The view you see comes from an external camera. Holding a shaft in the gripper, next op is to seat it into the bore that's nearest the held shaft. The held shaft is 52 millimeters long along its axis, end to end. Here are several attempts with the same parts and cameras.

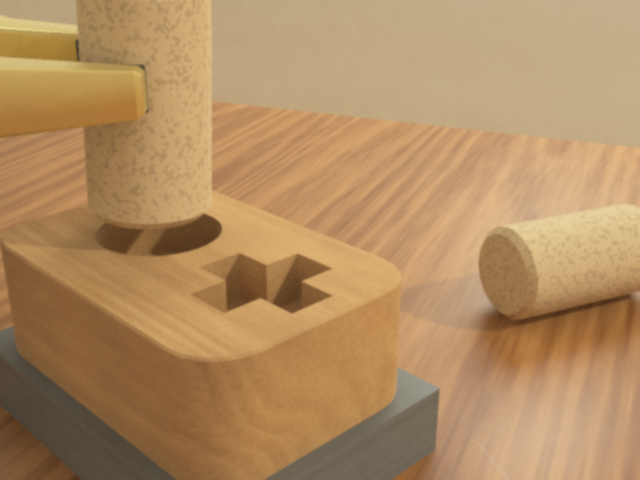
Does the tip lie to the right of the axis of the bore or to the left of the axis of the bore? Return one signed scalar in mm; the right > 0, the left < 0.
-1.6

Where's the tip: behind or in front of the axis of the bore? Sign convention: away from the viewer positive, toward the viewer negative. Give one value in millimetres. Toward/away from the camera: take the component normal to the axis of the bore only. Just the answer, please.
1.4

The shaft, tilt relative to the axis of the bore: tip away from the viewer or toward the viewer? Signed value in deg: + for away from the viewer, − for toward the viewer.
-1

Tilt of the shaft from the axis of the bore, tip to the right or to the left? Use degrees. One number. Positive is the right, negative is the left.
-3
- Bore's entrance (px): [159, 230]
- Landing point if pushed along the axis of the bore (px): [152, 229]

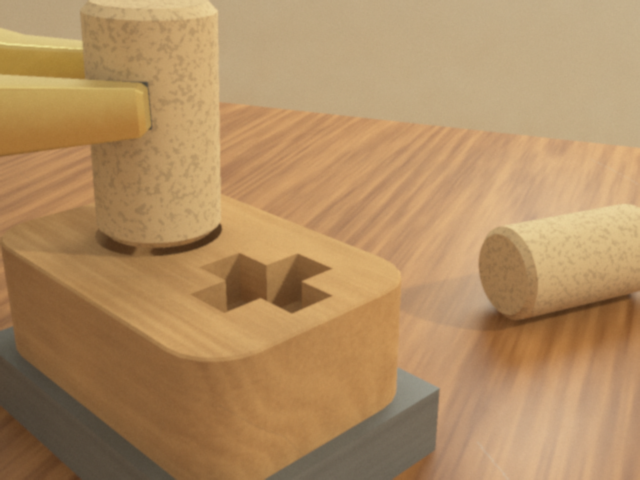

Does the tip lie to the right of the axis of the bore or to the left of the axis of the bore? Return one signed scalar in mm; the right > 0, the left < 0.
0.2

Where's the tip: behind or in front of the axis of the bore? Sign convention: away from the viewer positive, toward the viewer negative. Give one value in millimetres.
-2.1

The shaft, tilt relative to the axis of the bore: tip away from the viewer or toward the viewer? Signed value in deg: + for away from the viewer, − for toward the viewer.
1

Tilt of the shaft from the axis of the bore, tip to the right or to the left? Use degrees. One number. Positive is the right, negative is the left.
-1
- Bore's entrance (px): [159, 230]
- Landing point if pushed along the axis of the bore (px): [160, 234]

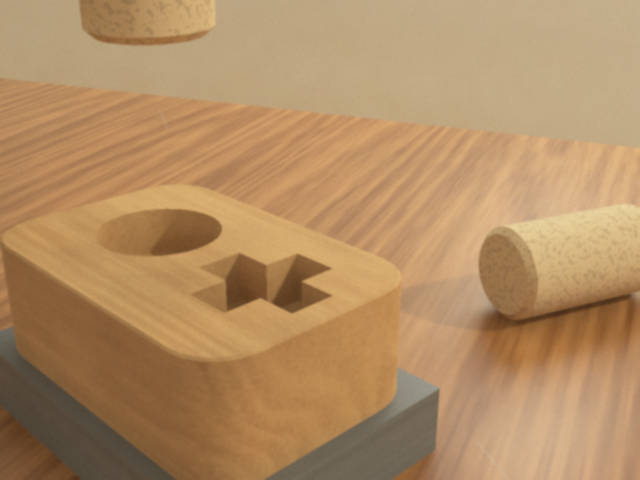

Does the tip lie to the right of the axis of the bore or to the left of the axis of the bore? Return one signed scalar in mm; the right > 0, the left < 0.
1.3

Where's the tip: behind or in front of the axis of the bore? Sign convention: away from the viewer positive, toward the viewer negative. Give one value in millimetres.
1.9

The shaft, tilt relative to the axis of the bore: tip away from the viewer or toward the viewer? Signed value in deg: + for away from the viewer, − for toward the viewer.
1

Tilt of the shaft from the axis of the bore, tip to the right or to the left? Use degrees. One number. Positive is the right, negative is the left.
0
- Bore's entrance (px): [159, 230]
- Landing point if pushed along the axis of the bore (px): [164, 227]

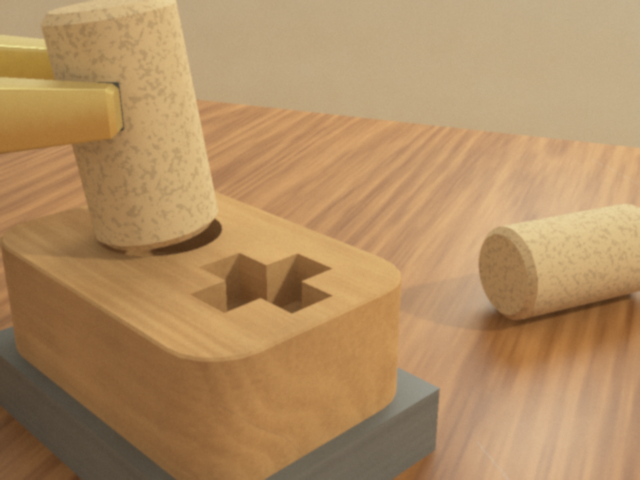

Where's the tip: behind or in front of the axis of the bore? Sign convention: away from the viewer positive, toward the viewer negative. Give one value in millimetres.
-3.6

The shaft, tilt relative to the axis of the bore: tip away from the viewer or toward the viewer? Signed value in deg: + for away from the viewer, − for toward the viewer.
-2

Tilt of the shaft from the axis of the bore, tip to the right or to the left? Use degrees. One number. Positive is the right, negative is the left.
8
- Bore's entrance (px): [159, 230]
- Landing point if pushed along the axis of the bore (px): [159, 236]

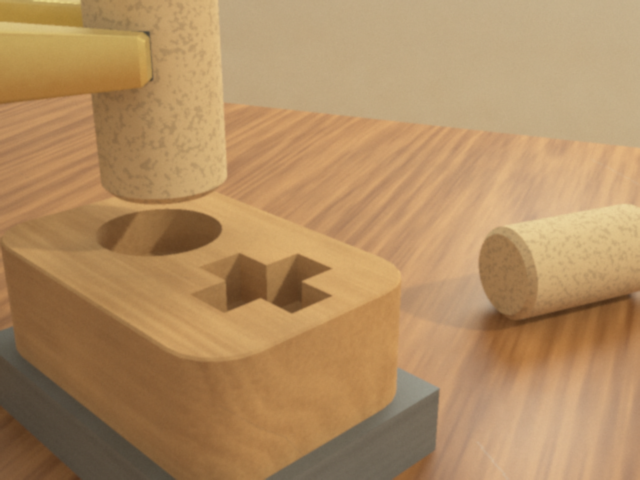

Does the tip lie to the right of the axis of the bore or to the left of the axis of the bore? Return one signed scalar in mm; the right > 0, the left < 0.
2.2

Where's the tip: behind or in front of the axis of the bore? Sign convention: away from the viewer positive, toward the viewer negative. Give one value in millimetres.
-1.4

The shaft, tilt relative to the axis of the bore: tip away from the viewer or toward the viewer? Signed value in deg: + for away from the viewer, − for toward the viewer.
0

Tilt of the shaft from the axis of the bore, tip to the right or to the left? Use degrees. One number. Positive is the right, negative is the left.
1
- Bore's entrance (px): [159, 230]
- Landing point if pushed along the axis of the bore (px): [168, 232]

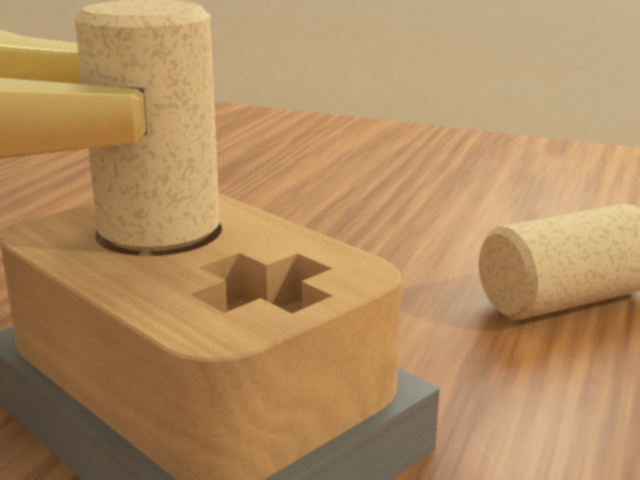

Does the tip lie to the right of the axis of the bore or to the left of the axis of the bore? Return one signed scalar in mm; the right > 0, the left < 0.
0.0

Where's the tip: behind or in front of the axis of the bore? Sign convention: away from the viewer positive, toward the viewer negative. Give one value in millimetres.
0.0

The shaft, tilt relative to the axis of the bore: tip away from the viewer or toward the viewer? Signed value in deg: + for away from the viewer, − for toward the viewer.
0

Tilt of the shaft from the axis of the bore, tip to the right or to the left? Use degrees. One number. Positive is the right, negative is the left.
0
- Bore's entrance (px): [159, 230]
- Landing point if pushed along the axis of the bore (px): [159, 230]

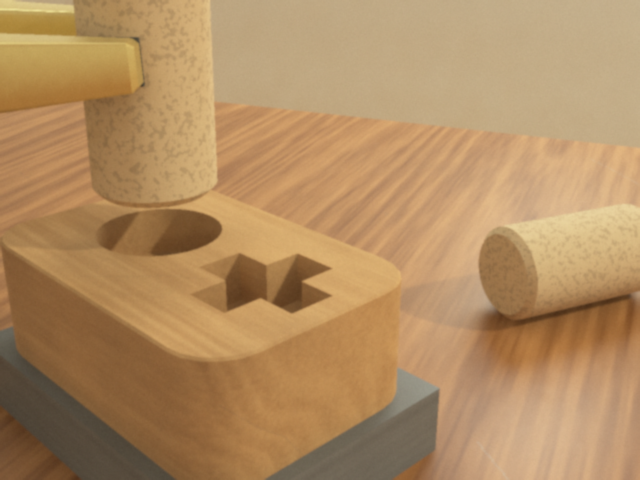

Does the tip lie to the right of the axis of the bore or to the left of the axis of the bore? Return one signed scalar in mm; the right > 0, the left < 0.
-0.1

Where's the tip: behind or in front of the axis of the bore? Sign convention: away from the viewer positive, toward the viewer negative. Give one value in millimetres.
0.0

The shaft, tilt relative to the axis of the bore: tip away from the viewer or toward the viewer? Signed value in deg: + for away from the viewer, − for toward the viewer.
0

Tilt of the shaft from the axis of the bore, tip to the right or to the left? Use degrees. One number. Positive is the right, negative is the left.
0
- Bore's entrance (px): [159, 230]
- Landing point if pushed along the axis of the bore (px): [159, 230]

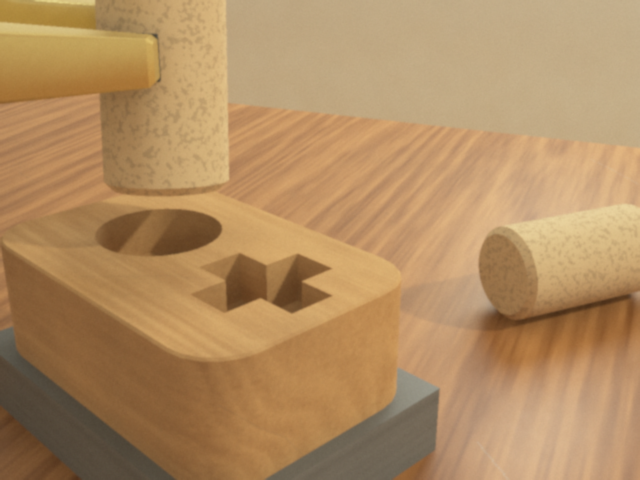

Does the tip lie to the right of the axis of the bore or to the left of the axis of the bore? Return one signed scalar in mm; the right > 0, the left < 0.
2.6

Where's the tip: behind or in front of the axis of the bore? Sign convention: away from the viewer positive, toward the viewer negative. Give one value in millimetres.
-0.6

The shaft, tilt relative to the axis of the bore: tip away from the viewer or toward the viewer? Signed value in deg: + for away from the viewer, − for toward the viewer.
-11

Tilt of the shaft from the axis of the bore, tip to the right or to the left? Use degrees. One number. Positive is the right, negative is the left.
-2
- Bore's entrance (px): [159, 230]
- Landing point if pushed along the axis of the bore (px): [170, 231]
